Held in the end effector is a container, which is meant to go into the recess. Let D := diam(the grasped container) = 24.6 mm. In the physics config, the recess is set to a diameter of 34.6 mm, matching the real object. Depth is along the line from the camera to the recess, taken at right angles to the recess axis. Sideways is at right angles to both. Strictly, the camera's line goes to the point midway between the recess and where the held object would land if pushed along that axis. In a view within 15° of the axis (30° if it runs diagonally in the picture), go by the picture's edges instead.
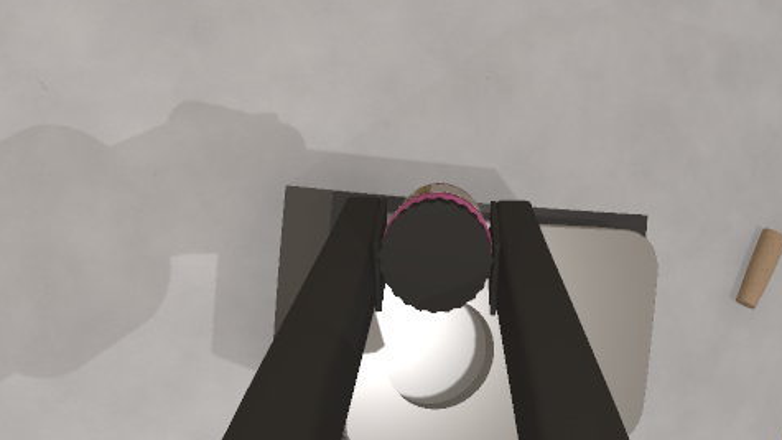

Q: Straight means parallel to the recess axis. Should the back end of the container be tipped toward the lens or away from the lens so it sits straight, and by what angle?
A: Away from the lens, 17.8°

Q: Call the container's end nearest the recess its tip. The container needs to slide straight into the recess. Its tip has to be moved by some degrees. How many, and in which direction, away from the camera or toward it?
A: 17.8 degrees, toward the camera.

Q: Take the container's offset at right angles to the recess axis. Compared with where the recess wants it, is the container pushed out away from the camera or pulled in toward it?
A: Pulled in

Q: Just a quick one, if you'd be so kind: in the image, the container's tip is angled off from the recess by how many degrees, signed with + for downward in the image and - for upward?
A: -10.7°

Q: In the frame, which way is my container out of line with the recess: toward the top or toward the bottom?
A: top
